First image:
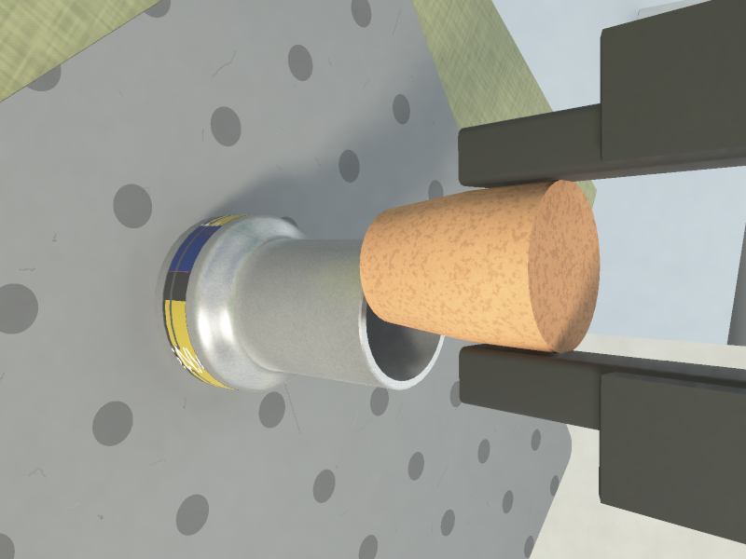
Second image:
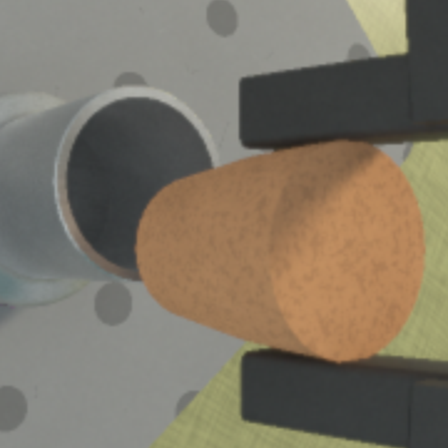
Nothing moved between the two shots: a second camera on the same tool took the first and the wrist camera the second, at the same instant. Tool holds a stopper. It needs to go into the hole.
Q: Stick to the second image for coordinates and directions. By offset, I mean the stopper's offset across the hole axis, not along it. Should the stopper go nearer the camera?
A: Yes
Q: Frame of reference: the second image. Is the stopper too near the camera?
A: No
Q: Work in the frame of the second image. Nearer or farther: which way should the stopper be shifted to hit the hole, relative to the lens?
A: Nearer
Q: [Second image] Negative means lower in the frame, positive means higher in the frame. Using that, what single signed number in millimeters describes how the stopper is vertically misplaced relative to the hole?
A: -13.2 mm
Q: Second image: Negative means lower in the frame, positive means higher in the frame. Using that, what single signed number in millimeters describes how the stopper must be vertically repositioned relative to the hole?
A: +13.2 mm
